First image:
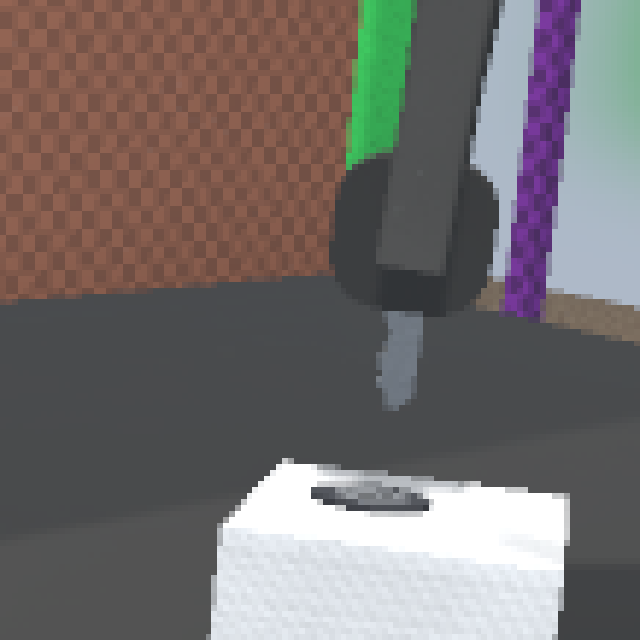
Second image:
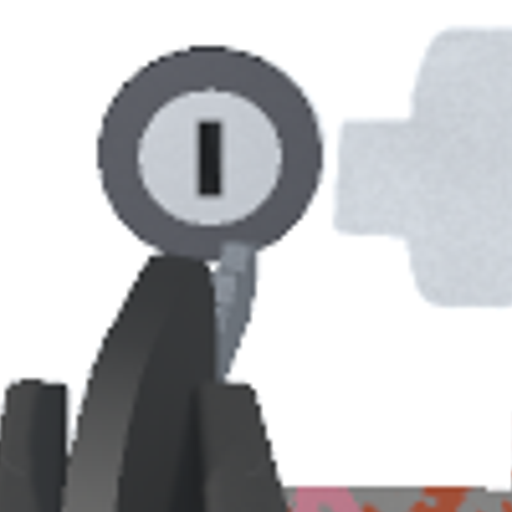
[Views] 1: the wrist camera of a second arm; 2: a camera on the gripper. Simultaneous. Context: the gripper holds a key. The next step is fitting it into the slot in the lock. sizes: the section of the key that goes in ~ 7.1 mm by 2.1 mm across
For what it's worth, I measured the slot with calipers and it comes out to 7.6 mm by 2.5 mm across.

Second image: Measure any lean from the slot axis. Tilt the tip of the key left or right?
Left
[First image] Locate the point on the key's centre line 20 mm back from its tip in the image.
x=404, y=300
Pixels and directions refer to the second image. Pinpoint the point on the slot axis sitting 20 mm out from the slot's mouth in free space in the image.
x=227, y=261
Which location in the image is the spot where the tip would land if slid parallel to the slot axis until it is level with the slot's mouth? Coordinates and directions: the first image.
x=380, y=494
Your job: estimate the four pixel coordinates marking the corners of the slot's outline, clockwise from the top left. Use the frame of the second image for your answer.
x=196, y=118, x=223, y=119, x=222, y=196, x=195, y=196
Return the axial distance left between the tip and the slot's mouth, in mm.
15.8 mm
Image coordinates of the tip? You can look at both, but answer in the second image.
x=247, y=254
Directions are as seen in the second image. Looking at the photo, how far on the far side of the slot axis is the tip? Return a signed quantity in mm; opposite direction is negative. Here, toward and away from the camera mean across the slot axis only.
+1.9
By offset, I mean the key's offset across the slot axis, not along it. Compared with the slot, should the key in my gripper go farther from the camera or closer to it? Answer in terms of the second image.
It should go closer to the camera.
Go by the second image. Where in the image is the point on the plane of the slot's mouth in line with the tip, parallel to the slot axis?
x=231, y=173
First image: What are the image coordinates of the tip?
x=390, y=406
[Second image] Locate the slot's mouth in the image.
x=209, y=157
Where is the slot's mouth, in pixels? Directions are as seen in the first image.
x=371, y=495
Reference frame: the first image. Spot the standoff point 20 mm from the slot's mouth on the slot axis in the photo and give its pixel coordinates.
x=383, y=383
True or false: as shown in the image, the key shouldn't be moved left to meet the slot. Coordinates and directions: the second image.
False
